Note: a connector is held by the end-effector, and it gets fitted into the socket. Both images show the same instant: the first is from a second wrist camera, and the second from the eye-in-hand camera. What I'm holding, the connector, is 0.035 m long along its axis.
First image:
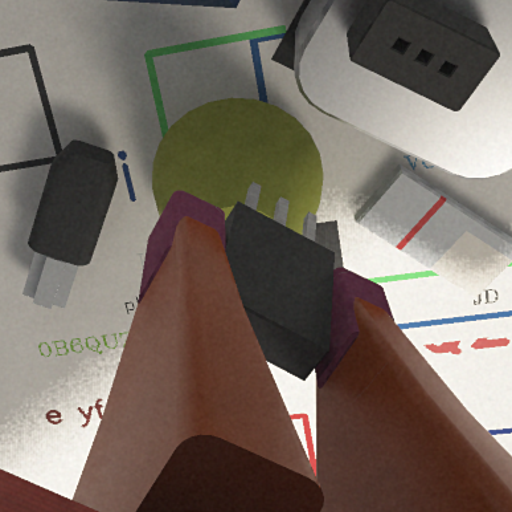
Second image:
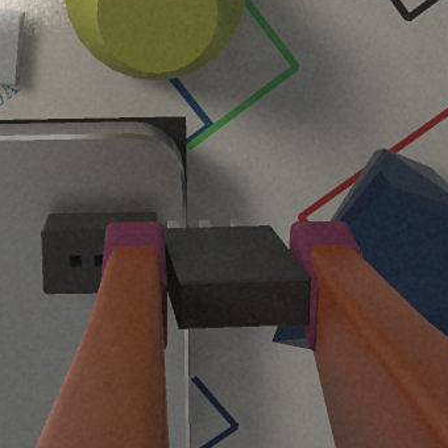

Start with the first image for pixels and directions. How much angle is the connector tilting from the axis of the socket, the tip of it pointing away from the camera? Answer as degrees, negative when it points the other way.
3
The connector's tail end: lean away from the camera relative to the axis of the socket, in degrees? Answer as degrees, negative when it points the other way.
-3
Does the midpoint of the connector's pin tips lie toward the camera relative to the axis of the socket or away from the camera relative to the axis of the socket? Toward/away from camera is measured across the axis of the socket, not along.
away
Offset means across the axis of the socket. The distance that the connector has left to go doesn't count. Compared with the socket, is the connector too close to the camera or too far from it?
Too far
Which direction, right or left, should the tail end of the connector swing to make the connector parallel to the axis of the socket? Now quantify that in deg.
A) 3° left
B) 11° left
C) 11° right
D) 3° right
D
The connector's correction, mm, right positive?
27 mm
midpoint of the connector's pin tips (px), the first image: [282, 202]
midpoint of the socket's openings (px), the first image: [424, 57]
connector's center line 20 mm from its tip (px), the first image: [271, 272]
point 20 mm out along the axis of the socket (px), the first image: [438, 103]
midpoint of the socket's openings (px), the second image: [100, 261]
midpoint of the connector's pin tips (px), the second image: [203, 224]
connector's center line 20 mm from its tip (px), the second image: [224, 264]
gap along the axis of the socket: 40 mm
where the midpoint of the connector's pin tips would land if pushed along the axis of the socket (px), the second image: [191, 171]
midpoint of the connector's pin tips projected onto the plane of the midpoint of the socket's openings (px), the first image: [285, 93]
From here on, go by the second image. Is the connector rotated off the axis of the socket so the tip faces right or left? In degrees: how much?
5° left
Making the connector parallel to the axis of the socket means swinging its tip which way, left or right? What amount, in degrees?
5° right
